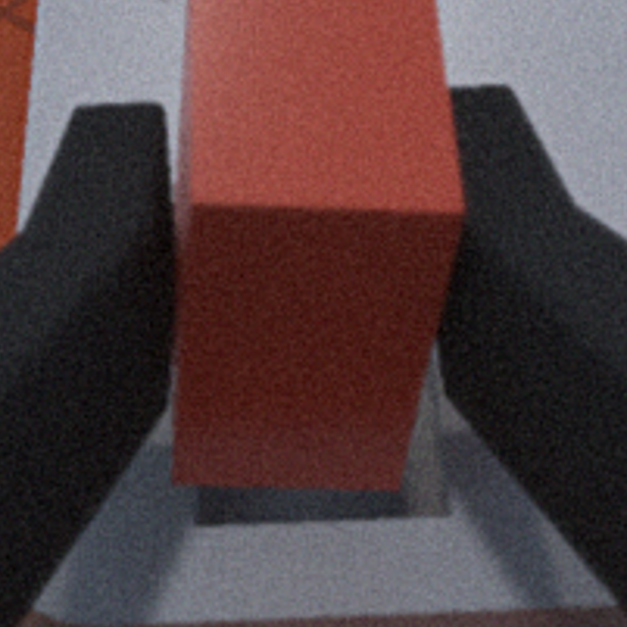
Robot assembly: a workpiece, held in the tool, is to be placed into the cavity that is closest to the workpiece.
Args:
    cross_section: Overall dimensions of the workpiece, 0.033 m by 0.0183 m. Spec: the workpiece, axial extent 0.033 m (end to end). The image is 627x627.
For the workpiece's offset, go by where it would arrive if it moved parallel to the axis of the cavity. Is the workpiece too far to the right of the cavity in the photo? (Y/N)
N
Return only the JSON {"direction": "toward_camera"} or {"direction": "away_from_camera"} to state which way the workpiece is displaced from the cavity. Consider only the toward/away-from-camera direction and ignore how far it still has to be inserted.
{"direction": "toward_camera"}
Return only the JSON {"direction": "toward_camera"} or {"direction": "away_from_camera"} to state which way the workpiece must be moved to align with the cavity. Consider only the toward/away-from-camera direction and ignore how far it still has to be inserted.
{"direction": "away_from_camera"}
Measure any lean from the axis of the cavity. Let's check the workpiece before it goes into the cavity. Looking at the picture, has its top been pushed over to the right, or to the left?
Right
